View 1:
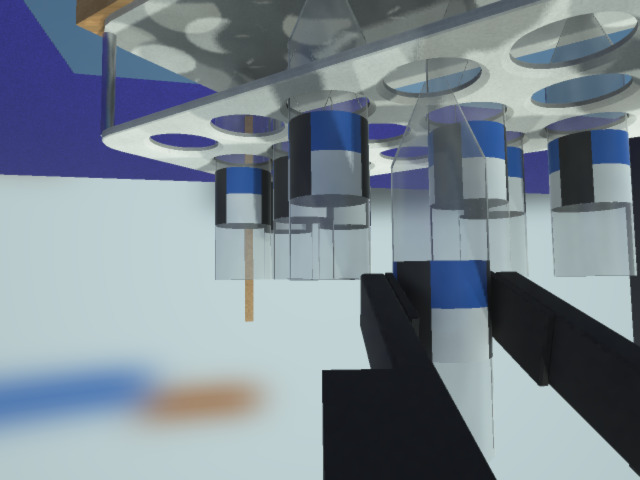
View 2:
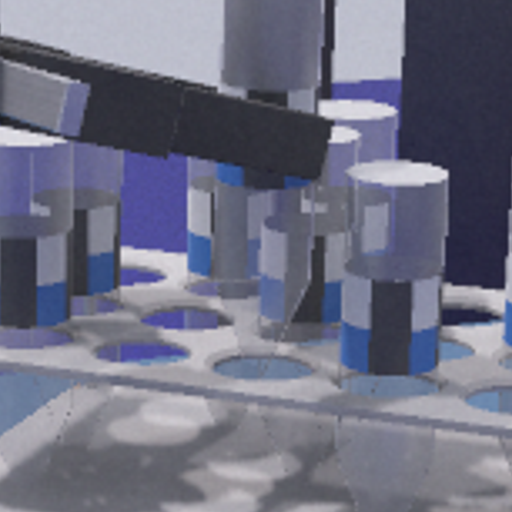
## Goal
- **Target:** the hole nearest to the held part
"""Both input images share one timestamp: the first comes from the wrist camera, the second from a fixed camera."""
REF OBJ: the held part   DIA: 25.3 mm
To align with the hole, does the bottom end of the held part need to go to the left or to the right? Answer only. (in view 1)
left
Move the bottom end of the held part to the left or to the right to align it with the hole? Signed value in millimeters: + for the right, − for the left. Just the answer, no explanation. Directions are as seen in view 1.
-1
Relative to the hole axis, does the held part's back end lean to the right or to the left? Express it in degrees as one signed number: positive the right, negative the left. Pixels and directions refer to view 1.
0
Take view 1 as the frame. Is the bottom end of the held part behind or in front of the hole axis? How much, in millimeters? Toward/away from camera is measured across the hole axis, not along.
1 mm in front
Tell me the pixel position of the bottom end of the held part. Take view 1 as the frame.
x=435, y=83
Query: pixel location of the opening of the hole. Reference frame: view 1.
x=431, y=84
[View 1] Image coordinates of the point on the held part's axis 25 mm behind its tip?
x=437, y=173
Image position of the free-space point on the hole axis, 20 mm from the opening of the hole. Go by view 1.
x=433, y=155
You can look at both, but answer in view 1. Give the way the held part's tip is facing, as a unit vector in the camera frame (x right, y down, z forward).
[-0.01, -1.00, 0.05]
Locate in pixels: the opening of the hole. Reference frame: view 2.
x=262, y=363
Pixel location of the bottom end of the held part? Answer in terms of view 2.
x=257, y=362
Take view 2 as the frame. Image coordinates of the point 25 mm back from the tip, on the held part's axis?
x=261, y=269
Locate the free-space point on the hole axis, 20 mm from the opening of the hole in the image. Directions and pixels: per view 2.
x=264, y=289
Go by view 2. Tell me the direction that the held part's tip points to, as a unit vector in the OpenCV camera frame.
[-0.03, 0.94, 0.35]
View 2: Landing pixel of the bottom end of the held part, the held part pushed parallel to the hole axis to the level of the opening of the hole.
x=257, y=362
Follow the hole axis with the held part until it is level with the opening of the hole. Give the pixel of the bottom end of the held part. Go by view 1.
x=435, y=82
